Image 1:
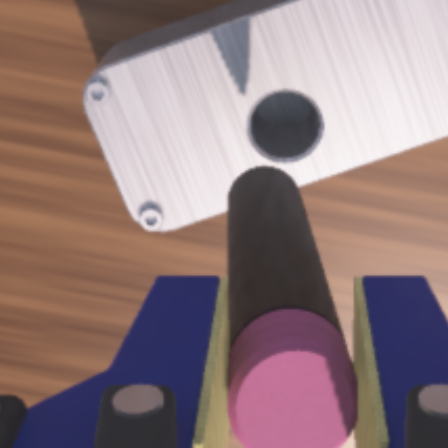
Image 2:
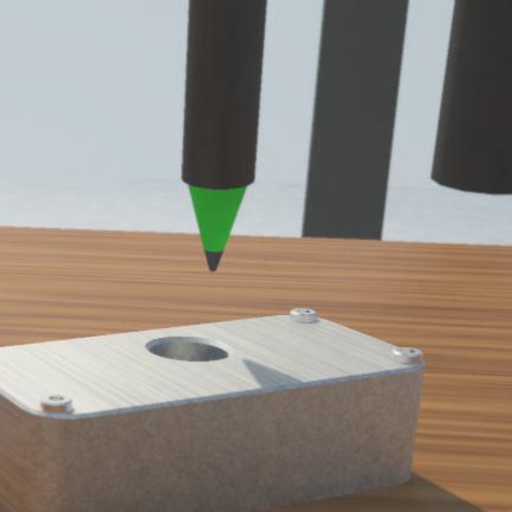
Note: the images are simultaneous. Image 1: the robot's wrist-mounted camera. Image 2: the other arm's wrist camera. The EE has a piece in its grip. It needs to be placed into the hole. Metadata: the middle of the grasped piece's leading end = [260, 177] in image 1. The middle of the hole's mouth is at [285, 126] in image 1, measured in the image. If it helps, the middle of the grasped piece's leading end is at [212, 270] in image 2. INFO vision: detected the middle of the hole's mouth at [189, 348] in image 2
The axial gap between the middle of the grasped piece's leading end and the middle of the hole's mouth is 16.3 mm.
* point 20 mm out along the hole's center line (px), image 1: [286, 154]
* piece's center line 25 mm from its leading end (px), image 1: [264, 207]
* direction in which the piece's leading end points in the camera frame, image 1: [-0.07, -0.11, 0.99]
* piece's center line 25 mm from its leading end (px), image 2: [218, 161]
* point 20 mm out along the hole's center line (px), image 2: [195, 260]
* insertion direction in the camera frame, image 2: [-0.01, 0.96, 0.30]
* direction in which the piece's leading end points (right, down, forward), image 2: [0.04, 0.91, 0.42]
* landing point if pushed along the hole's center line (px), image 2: [207, 339]
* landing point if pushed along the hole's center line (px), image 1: [261, 152]
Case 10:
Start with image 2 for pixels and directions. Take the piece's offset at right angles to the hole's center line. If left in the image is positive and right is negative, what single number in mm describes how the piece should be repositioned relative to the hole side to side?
+3.9 mm
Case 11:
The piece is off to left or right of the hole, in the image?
Right
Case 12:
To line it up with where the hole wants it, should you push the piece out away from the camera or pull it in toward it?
Pull in
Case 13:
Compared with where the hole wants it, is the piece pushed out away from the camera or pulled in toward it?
Pushed out
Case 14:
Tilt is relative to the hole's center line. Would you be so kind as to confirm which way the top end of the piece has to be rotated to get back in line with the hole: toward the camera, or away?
Away
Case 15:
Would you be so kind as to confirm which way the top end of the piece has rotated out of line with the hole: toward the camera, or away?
Toward
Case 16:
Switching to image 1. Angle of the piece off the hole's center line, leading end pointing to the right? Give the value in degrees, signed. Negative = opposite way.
-3
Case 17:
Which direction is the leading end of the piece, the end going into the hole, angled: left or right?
left
